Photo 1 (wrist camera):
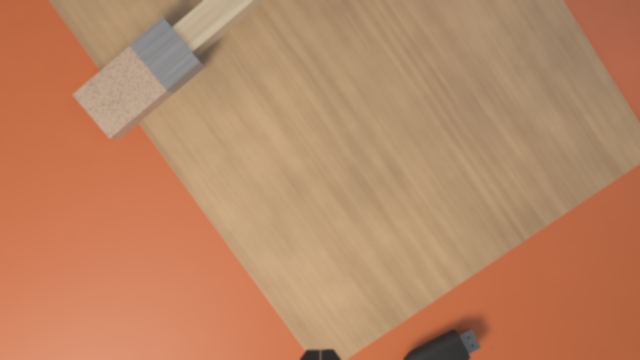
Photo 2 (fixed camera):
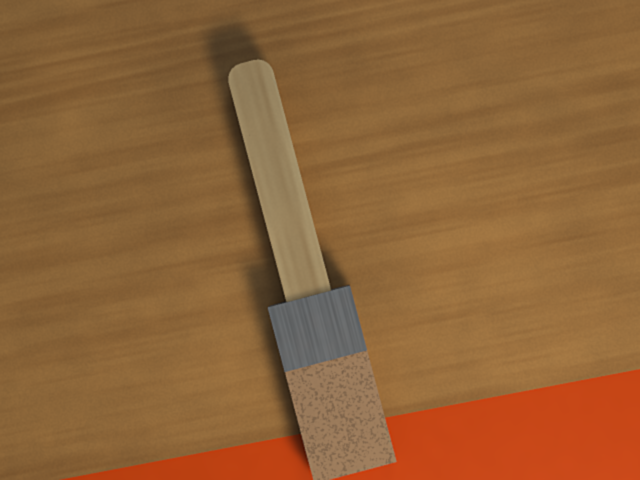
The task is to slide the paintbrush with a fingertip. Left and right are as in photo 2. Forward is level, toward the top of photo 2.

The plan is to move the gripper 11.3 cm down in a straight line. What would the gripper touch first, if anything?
Nothing
